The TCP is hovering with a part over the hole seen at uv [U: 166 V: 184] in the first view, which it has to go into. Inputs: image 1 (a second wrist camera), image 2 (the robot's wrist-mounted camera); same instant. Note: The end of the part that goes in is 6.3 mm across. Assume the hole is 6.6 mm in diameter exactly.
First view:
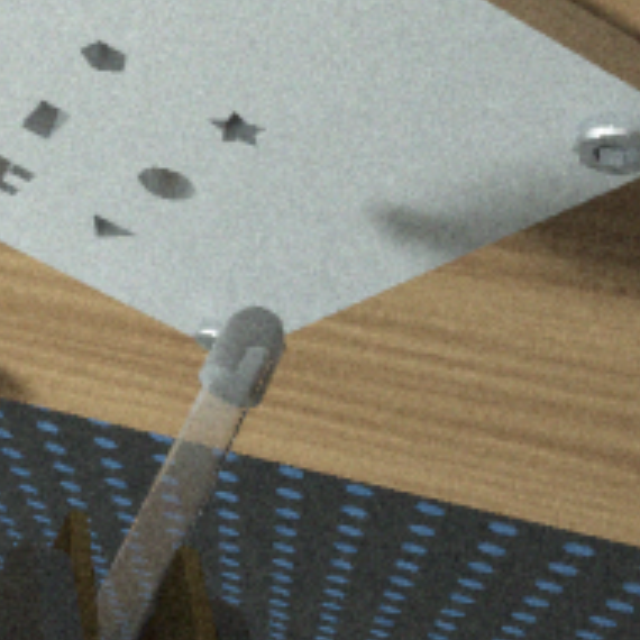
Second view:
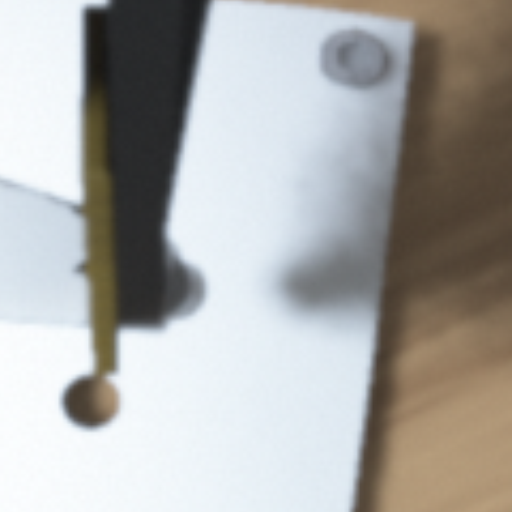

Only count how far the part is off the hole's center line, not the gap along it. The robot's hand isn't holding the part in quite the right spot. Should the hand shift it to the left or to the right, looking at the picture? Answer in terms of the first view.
It should shift it to the left.
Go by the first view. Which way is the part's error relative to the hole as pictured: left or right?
Right
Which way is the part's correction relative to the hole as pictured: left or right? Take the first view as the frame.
Left
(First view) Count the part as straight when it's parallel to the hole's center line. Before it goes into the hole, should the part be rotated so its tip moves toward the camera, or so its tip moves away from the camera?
It should be rotated so its tip moves toward the camera.
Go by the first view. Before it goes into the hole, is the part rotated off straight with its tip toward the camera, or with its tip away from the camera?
It's rotated with its tip away from the camera.
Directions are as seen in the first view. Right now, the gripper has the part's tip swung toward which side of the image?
Right
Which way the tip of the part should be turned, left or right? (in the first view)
It should be turned to the left.
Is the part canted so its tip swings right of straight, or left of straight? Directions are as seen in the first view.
Right
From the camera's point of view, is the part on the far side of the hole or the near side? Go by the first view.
The near side
